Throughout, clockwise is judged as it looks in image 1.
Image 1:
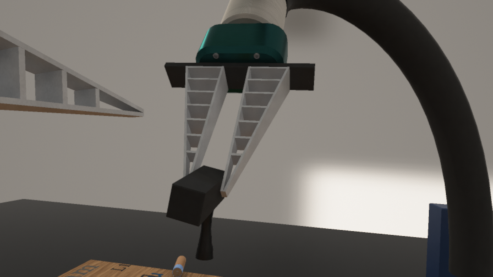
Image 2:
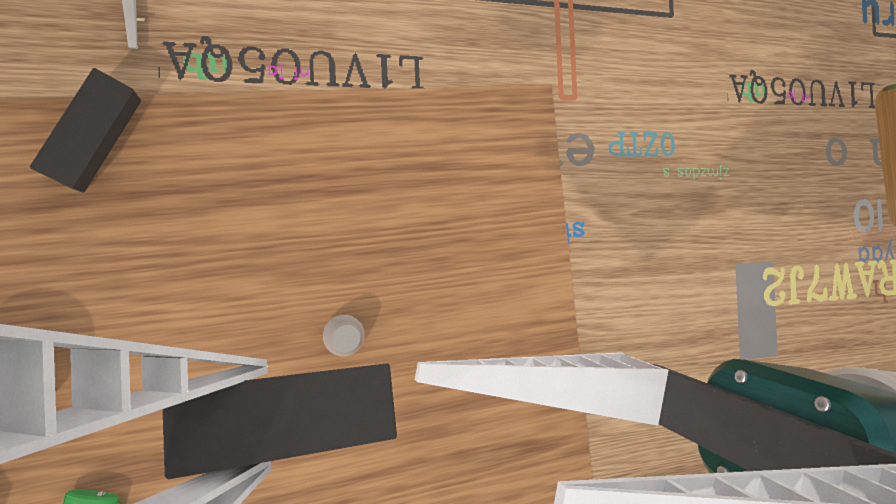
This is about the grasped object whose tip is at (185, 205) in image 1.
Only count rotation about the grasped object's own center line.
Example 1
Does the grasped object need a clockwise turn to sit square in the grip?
no
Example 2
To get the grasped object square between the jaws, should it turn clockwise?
no
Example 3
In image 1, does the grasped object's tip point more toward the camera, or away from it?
toward
